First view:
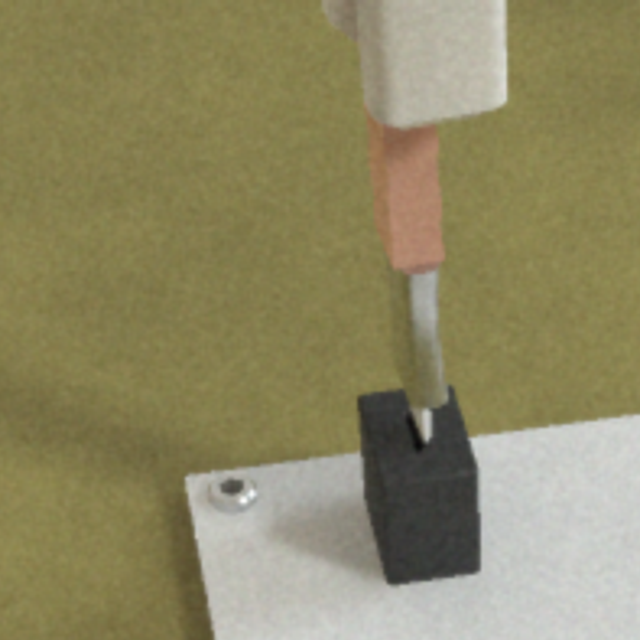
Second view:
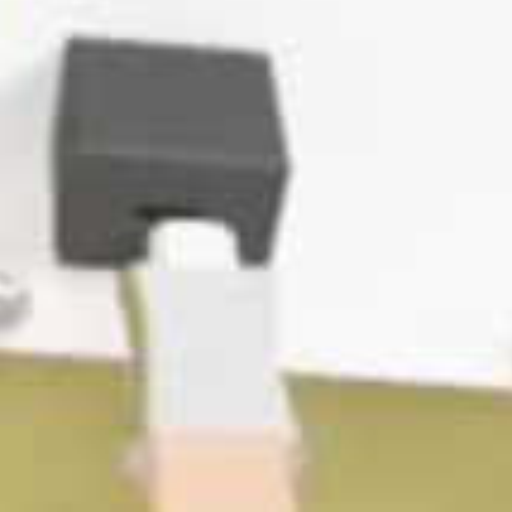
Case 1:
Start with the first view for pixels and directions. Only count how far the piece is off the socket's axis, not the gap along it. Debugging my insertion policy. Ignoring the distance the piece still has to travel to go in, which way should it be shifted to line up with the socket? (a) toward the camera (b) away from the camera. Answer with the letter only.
b
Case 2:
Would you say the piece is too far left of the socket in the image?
No
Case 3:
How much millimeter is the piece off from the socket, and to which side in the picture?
0.7 mm to the right
